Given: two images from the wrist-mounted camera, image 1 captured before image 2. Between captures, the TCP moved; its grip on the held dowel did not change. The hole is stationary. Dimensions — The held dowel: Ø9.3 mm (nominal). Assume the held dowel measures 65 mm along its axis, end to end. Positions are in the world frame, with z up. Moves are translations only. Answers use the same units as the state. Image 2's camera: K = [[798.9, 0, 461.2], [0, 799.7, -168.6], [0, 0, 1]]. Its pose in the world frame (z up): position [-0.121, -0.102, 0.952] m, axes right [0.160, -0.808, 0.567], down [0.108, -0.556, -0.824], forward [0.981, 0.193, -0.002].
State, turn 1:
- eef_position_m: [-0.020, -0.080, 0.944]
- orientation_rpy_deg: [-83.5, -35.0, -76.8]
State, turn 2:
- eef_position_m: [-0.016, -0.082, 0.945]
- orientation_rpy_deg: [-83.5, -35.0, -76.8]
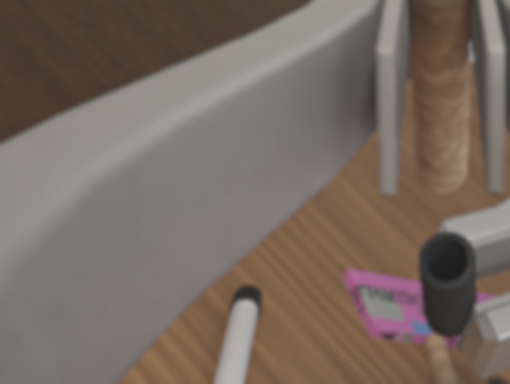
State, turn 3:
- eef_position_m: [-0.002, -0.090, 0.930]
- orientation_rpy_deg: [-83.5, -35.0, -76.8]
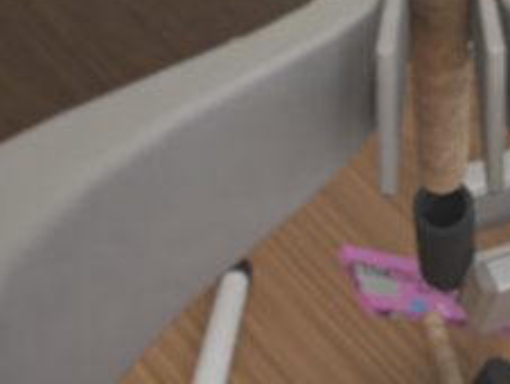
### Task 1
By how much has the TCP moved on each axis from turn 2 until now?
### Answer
[0.014, -0.008, -0.015]

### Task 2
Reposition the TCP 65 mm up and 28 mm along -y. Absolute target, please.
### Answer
[-0.002, -0.118, 0.995]
